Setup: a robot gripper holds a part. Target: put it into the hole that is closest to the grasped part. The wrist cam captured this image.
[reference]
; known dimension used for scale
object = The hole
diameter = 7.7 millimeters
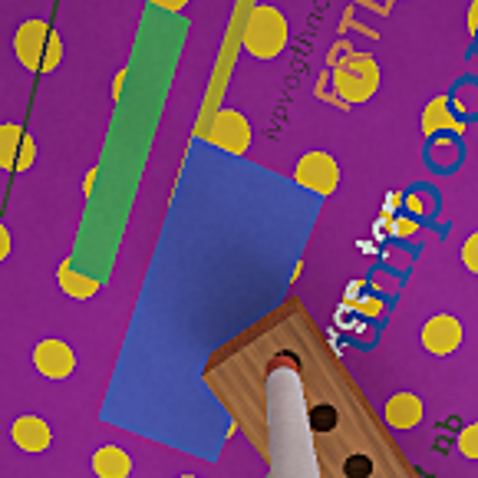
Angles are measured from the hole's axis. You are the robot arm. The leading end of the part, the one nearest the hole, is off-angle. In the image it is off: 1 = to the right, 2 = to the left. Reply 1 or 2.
2
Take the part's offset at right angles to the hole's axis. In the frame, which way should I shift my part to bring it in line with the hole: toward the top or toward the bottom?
bottom
